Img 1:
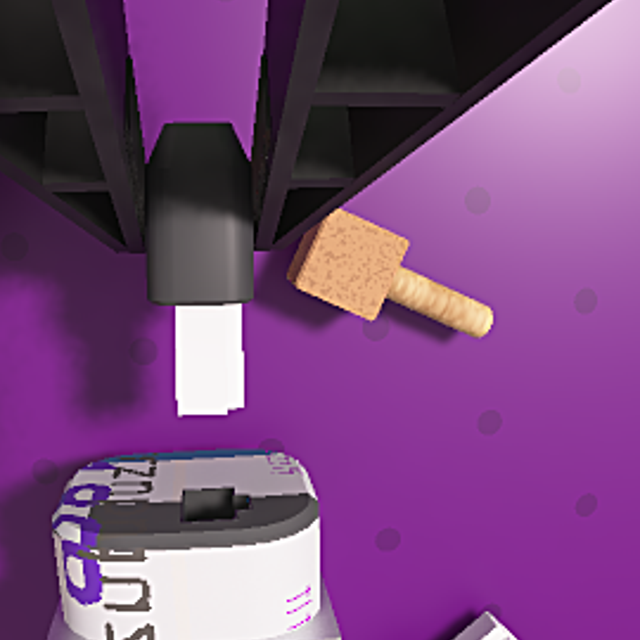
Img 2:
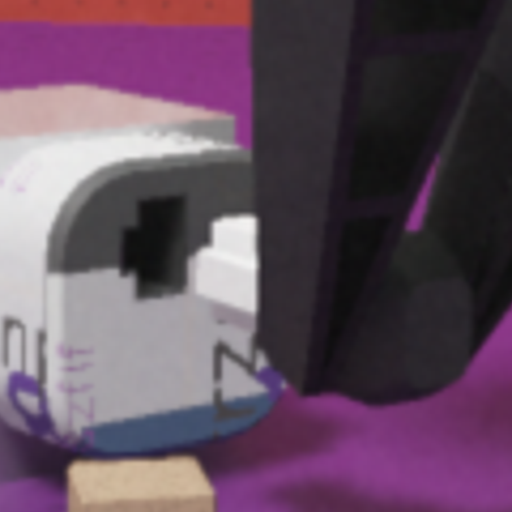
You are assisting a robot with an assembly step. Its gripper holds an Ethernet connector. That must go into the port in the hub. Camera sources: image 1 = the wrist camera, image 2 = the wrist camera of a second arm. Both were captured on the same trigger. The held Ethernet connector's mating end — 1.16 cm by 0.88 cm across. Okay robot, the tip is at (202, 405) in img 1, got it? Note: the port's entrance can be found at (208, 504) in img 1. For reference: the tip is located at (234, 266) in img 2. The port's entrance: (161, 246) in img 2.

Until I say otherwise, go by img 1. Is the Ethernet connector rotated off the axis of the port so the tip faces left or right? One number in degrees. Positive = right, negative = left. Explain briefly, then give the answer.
Tip at (202, 405)
30 mm back along its center line: (198, 187)
If it were straight, that would be at (189, 187)
The difference has a component of 9.0 px right
At about 7.42 px/mm, that's 9.0 / 7.42 = 1.2 mm
Its back end leans asin(1.2 / 30) = 2° that way, so its tip points left
=> -2

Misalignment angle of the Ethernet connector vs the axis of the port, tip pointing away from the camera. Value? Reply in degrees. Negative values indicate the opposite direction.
-1

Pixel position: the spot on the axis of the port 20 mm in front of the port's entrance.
(200, 369)

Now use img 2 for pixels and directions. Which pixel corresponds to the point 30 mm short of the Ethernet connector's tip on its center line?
(391, 317)

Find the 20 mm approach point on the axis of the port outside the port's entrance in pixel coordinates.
(260, 273)

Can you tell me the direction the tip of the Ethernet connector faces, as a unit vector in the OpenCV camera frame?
[-0.61, -0.12, 0.78]

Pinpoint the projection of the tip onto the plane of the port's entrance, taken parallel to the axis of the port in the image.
(161, 246)

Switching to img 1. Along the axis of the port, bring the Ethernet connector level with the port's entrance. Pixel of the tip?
(208, 504)
